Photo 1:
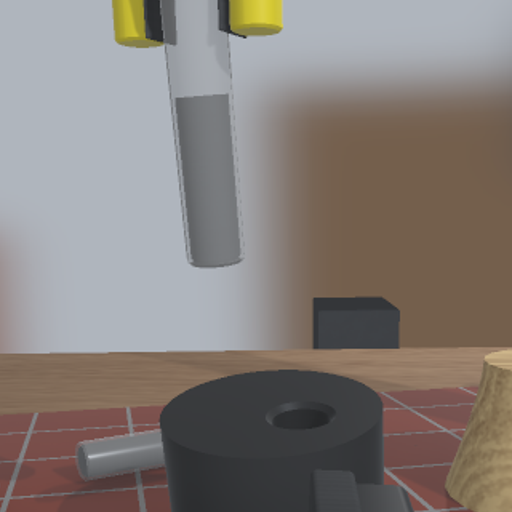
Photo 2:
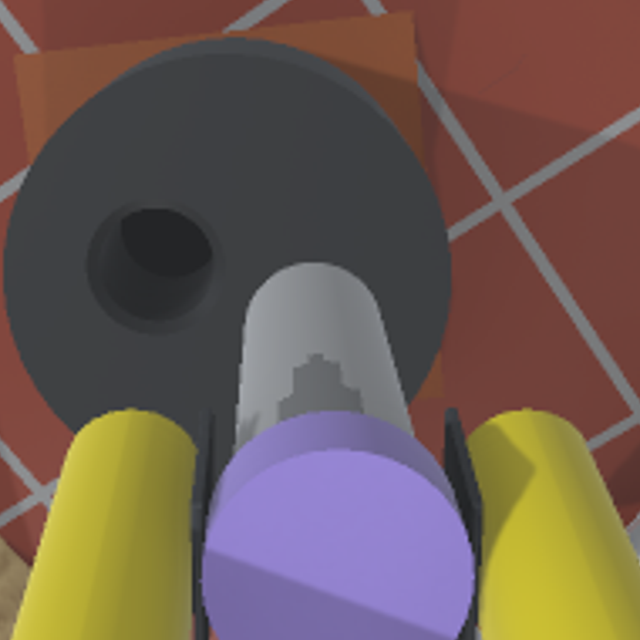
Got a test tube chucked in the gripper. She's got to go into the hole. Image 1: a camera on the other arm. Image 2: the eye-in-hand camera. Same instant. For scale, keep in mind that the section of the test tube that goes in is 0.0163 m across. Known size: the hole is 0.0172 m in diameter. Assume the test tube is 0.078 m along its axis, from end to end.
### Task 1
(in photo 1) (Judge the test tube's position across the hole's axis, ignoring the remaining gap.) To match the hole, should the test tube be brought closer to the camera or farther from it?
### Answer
Closer

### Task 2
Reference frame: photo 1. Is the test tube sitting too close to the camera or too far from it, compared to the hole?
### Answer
Too far

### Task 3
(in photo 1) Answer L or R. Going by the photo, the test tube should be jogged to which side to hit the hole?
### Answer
R

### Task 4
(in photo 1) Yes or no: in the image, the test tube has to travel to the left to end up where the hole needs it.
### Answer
No
